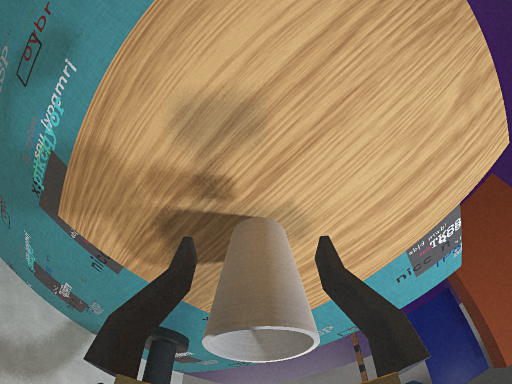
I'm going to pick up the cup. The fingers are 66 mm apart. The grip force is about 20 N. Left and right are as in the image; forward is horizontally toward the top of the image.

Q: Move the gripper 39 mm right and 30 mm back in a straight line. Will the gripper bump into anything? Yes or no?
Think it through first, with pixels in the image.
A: Path of the gripper's tip: [256, 250] to [316, 280]
Height above the table: 59 mm to 59 mm
After 21 mm, a finger hits the cup at [223, 305].
Answer: Yes
